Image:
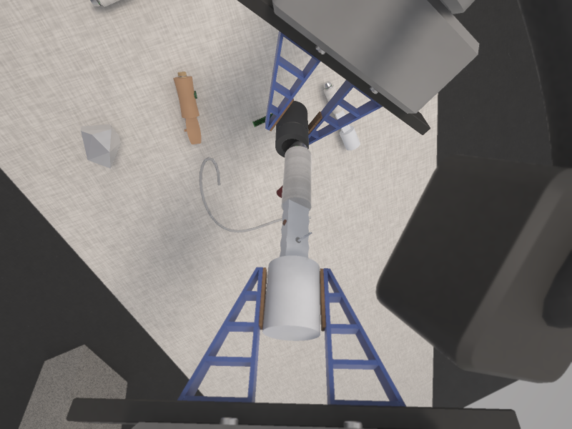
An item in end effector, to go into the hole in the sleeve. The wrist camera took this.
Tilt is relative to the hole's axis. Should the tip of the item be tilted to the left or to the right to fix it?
The tip should be tilted to the left.
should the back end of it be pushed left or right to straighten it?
right
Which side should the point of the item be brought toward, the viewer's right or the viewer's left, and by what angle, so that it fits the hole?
The viewer's left, 2.1°
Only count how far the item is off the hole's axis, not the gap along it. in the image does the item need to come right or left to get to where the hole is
left
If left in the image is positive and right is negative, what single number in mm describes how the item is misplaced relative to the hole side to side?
-3.6 mm
